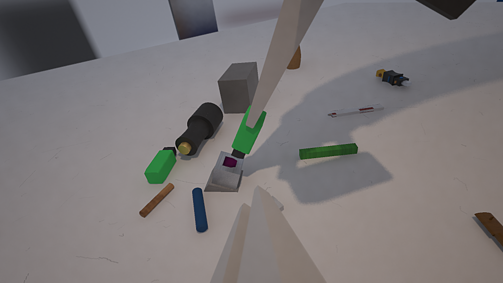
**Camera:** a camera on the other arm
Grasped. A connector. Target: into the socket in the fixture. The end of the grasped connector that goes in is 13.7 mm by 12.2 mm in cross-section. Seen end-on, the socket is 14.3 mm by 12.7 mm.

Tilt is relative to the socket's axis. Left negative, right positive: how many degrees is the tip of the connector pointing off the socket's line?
-8°
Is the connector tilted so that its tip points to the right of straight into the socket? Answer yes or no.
no
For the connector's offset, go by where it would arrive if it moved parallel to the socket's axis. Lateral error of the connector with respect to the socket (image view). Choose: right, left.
Right
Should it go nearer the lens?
Yes
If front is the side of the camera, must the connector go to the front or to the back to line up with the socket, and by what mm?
To the front, 2.2 mm.
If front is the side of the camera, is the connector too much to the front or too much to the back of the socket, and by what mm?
Too much to the back, 2.2 mm.
